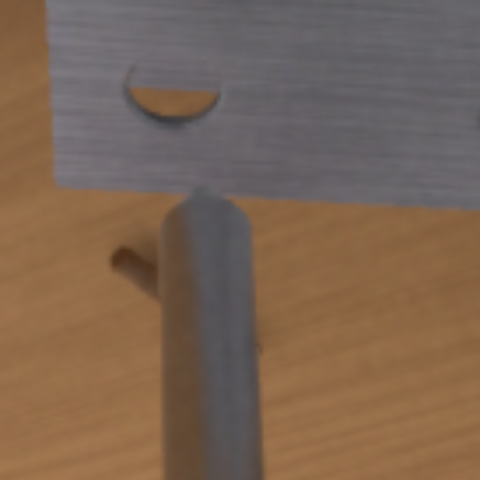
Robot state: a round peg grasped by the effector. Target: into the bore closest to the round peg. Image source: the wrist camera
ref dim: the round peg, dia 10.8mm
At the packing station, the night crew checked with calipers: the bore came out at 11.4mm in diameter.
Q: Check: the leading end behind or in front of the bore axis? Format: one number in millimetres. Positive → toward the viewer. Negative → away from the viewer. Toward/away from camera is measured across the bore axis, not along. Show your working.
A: Leading end at (204, 192), bore at (174, 92)
Gap along the axis ≈ 13.6 mm
Pushed straight in, it lands at (203, 97)
Its miss has a component of 4.8 px away from the viewer
Scale that way ≈ 6.41 px/mm
Offset = 4.8 / 6.41 = 0.7 mm
Final answer: -0.7
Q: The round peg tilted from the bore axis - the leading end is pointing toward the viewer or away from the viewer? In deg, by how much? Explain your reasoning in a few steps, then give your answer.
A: Leading end at (204, 192)
30 mm back along its center line: (211, 398)
If it were straight, that would be at (208, 421)
The difference has a component of 20.3 px toward the viewer
At about 4.72 px/mm, that's 20.3 / 4.72 = 4.3 mm
Its tail end leans asin(4.3 / 30) = 8° that way, so its leading end points away from the viewer
Final answer: away, 8°
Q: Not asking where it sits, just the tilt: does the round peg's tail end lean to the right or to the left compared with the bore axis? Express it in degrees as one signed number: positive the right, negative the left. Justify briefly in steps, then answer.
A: Leading end at (204, 192)
30 mm back along its center line: (211, 398)
If it were straight, that would be at (208, 421)
The difference has a component of 2.4 px to the right
At about 9.07 px/mm, that's 2.4 / 9.07 = 0.3 mm
Its tail end leans asin(0.3 / 30) = 1° that way, so its leading end points to the left
Final answer: 1
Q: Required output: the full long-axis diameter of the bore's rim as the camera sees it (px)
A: 94 px
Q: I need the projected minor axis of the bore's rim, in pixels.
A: 73 px
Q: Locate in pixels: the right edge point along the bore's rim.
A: (221, 92)
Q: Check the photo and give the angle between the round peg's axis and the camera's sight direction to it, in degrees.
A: 43°
